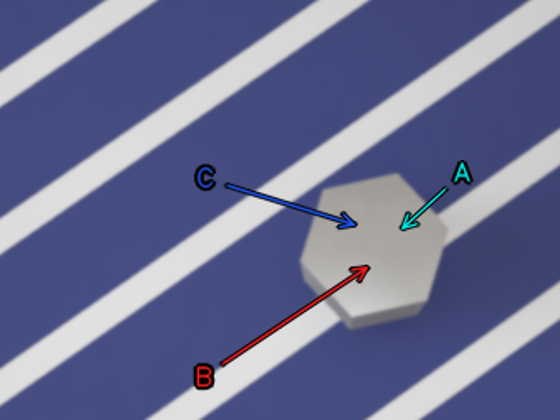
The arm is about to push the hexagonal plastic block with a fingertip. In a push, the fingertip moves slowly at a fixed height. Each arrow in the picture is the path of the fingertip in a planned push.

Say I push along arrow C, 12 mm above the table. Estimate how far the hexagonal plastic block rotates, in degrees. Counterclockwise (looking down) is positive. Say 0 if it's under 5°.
-25
